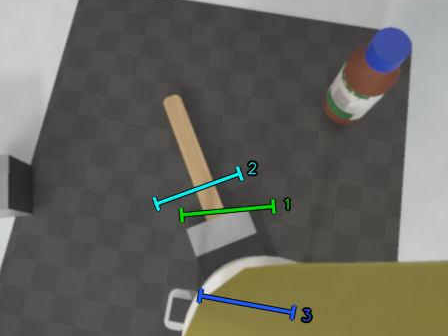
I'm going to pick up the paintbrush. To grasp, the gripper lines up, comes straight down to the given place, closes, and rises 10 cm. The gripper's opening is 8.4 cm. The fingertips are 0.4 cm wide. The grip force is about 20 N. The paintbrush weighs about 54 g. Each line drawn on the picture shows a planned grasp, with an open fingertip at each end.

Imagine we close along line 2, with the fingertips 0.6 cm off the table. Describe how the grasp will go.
It's held firmly, and lifts cleanly.
